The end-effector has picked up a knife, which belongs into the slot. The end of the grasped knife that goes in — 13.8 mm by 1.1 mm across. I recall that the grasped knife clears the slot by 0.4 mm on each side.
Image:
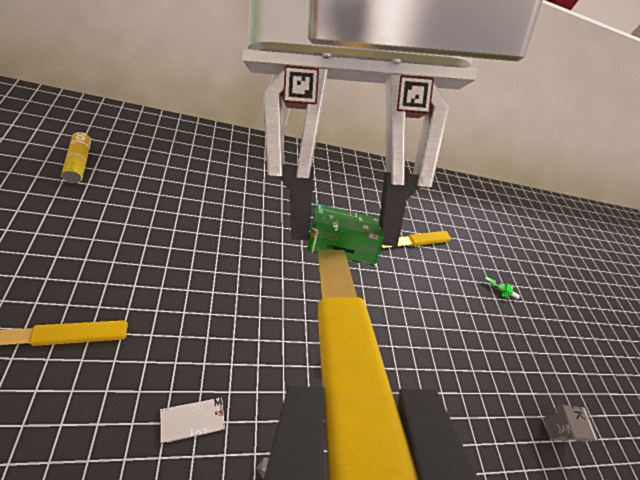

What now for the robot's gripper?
Swing the knife's back end 4° left, pivoting on its tip. Turn it 12° clockwise, as seen from its back end. Move the knife 5.2 mm right. Then guide it straight in.
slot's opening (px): (340, 249)
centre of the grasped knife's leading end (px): (331, 250)
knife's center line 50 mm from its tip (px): (339, 299)
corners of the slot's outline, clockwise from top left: (327, 244), (354, 250), (353, 253), (327, 247)
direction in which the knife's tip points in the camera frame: [-0.05, -0.36, 0.93]
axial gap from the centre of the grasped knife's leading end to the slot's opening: 2.3 mm
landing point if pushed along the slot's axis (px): (331, 248)
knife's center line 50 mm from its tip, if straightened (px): (331, 298)
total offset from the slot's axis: 5.2 mm
